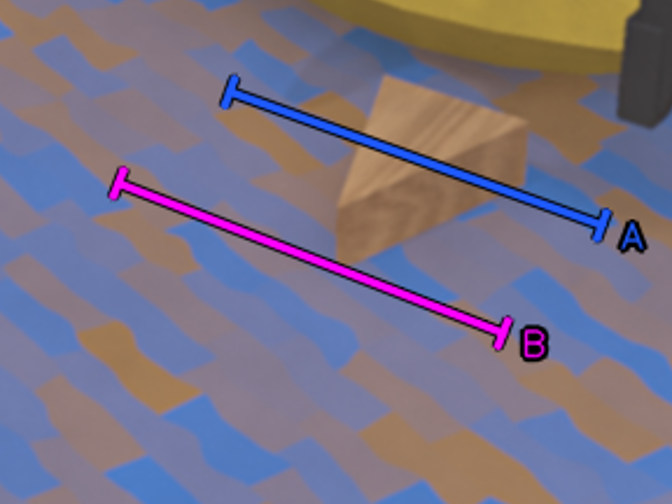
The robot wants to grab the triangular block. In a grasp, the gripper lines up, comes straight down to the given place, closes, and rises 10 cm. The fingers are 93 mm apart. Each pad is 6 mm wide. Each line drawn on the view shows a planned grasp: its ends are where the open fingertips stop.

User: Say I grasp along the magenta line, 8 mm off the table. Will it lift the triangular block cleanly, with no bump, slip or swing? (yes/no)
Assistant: no
